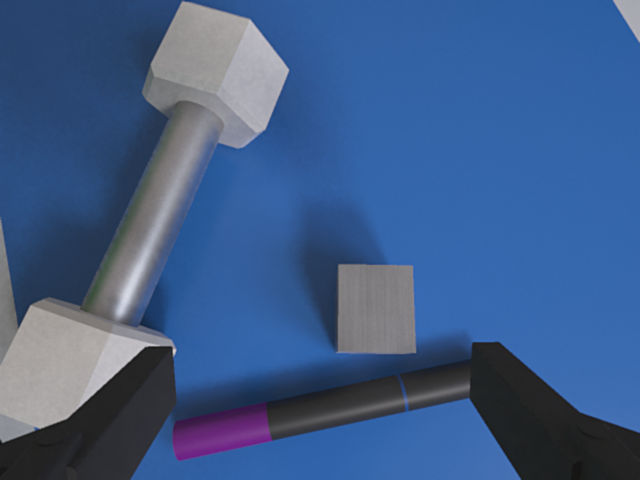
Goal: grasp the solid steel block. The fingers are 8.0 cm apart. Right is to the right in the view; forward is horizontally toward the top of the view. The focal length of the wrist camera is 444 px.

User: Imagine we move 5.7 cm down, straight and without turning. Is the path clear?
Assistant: Yes

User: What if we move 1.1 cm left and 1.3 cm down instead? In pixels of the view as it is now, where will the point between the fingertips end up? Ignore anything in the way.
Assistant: (286, 372)

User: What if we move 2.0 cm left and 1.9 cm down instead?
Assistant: (258, 371)

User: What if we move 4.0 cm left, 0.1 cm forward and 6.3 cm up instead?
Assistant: (24, 381)

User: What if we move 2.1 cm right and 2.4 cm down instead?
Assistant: (389, 371)

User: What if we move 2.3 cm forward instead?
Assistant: (322, 288)

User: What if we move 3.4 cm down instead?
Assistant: (322, 370)

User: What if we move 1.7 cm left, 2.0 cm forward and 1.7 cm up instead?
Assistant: (253, 292)
